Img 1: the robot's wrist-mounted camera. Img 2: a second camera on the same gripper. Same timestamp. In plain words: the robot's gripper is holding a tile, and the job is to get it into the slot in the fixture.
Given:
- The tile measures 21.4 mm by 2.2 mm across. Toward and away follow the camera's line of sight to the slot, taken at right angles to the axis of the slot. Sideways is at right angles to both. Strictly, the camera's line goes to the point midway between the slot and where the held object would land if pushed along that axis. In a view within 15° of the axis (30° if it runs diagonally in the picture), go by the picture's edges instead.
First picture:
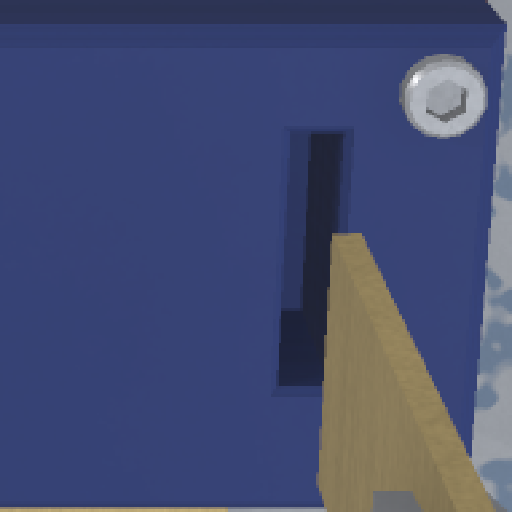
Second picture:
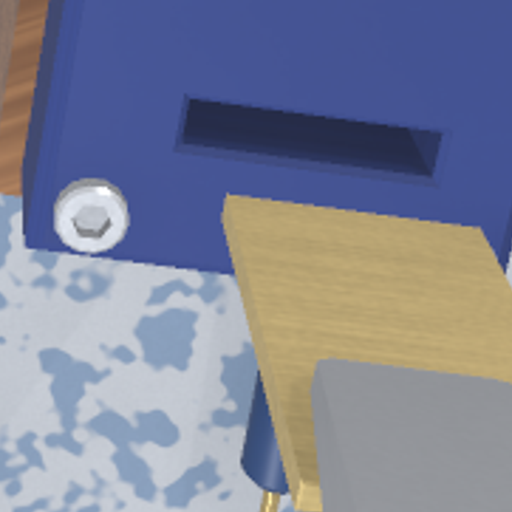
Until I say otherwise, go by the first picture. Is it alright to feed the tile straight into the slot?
Yes. It's lined up and straight, so slide it straight in.
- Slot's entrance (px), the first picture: (311, 264)
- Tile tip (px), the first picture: (338, 360)
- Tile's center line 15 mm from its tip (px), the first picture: (378, 460)
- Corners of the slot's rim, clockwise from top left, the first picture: (291, 135), (345, 135), (330, 389), (278, 389)
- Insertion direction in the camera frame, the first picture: [0.00, -0.28, 0.96]
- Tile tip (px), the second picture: (350, 221)
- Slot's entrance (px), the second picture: (313, 141)
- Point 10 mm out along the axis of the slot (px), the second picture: (332, 190)
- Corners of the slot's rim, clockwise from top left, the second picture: (190, 101), (444, 135), (434, 180), (182, 146)
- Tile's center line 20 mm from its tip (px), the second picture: (401, 351)
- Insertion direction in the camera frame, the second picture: [0.01, -0.28, 0.96]
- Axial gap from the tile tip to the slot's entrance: 17.6 mm
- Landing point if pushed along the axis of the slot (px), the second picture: (315, 132)
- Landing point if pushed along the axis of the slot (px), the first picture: (301, 264)
